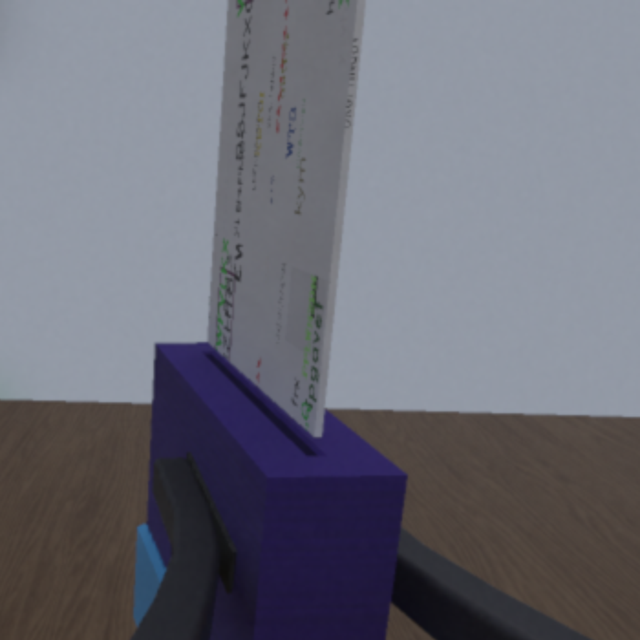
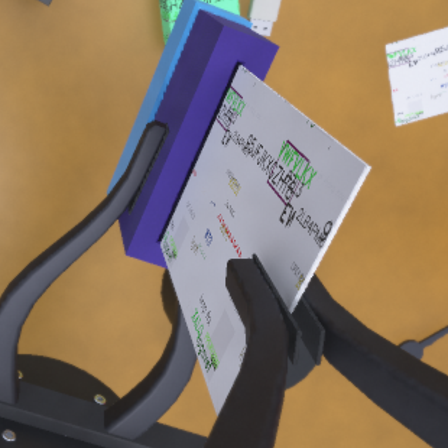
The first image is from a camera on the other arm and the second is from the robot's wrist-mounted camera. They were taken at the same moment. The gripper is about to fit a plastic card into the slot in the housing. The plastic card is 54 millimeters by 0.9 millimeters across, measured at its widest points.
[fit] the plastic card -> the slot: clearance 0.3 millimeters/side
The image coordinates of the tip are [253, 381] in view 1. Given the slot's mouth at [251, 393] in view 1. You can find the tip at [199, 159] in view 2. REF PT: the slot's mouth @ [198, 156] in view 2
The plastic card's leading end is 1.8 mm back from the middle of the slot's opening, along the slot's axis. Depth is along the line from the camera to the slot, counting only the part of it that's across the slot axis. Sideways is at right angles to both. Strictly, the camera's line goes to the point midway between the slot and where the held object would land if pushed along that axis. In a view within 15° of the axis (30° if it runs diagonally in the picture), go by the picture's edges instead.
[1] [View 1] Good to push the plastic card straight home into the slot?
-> Yes. It's lined up and straight, so slide it straight in.
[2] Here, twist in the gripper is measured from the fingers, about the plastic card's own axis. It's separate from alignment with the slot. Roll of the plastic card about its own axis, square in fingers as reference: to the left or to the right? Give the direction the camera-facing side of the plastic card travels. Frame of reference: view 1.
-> Left
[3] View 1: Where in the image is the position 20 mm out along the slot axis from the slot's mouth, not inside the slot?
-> [262, 254]
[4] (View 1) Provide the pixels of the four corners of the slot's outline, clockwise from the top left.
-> [204, 352], [213, 352], [319, 452], [307, 452]
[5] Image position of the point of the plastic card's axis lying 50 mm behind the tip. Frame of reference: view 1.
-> [282, 5]
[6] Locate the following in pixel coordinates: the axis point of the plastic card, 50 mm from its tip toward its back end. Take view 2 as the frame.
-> [241, 229]
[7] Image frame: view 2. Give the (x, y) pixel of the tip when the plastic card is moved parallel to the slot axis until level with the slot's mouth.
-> [198, 157]
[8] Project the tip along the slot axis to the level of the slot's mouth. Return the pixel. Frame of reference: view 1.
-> [252, 393]
